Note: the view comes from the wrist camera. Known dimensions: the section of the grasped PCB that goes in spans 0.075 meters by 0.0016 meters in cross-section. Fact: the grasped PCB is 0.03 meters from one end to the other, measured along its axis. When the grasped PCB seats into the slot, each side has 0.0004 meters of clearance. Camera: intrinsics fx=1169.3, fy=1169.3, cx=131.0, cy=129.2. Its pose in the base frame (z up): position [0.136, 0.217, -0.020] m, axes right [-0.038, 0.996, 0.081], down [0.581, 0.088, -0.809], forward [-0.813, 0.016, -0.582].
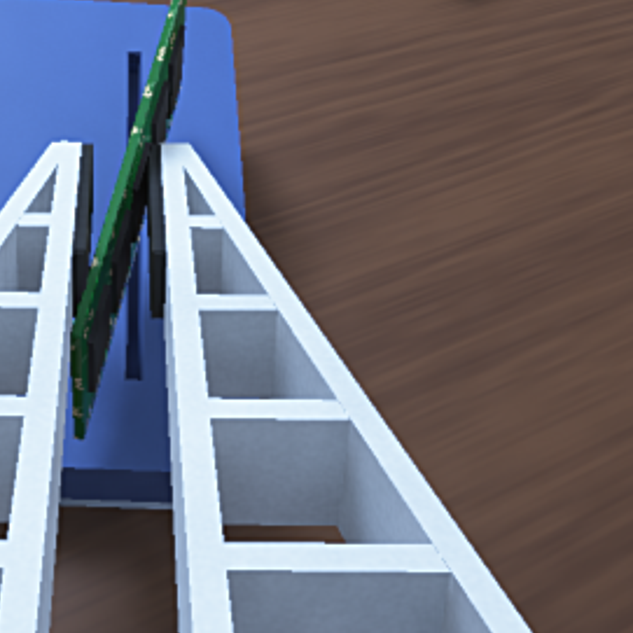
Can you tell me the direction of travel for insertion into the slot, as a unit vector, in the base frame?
[-0.22, -0.01, -0.98]
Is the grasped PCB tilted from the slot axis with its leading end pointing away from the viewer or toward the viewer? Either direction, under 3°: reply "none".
none
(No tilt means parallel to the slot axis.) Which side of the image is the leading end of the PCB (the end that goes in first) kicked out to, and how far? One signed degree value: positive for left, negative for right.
-4°
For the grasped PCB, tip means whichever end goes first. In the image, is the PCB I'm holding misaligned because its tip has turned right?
Yes
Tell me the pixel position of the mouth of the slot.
[134, 196]
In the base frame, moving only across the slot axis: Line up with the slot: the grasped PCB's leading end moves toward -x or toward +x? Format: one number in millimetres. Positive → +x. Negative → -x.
-15
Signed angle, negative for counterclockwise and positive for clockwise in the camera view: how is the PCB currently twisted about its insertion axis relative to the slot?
13°
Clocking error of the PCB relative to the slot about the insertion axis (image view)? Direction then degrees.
CW 13 deg
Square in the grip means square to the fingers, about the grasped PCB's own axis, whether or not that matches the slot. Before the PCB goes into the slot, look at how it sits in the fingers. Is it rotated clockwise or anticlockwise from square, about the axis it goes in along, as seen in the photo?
It's rotated clockwise from square.
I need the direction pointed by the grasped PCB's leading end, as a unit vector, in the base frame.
[-0.22, 0.06, -0.97]
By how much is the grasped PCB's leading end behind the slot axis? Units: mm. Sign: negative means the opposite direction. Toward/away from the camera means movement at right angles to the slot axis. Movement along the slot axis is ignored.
-15
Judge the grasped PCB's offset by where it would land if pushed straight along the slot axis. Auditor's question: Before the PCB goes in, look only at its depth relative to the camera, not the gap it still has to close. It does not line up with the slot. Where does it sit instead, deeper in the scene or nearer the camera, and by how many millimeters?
Nearer the camera, 15 mm
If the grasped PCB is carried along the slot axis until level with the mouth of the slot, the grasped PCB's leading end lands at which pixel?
[130, 263]
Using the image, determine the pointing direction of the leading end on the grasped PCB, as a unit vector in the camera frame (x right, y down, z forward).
[-0.02, 0.66, 0.75]
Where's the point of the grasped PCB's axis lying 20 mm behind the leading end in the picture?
[135, 172]
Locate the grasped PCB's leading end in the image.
[133, 245]
